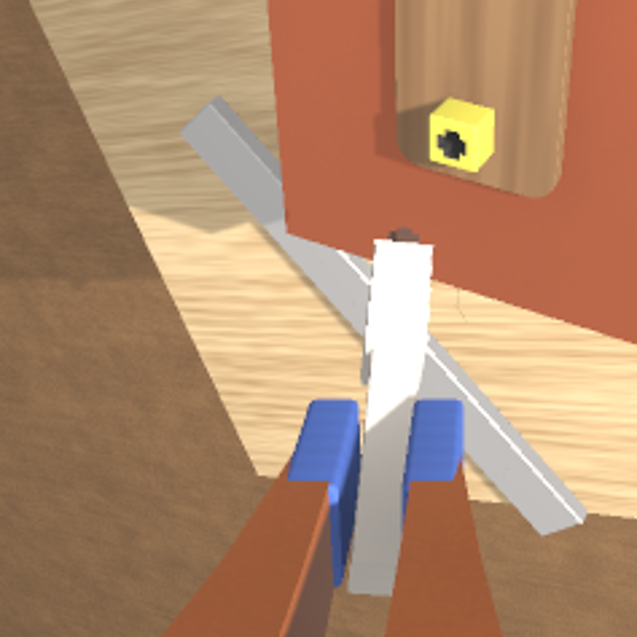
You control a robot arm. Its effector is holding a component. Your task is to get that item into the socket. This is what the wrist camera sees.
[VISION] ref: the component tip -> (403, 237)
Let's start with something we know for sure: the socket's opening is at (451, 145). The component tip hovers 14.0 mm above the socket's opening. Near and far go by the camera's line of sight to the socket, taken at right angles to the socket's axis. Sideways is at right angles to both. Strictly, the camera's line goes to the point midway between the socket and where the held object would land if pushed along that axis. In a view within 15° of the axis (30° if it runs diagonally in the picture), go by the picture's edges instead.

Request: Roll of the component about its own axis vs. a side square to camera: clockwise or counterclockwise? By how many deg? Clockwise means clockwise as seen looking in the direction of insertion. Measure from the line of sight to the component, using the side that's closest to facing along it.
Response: Can't tell exactly from this view: somewhere between 6° clockwise and 22° counterclockwise. I'd look again from closer, or from another side.

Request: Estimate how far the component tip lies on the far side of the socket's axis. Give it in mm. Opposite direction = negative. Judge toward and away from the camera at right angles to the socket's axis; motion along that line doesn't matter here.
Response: +6.6

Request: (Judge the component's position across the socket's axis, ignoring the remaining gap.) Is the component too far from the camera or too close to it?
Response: Too far from the camera, by 6.6 mm.

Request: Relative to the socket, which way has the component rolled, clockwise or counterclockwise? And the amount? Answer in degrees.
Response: Can't tell exactly from this view: probably between 12° clockwise and 16° counterclockwise. A closer look or another angle would help.

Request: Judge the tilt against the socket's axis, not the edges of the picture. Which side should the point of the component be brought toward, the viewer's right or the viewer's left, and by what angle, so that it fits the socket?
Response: The viewer's right, 26°

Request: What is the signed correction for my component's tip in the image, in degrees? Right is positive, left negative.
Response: 26°

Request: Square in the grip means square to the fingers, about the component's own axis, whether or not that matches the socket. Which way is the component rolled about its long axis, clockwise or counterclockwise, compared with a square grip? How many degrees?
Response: Hard to tell from this view: somewhere between 26° clockwise and 2° counterclockwise. A closer look or another angle would help.
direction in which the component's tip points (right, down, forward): [0.00, -0.70, 0.72]
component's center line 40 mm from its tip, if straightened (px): (231, 429)
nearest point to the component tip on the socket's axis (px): (406, 193)
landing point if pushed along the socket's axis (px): (448, 187)
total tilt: 27°
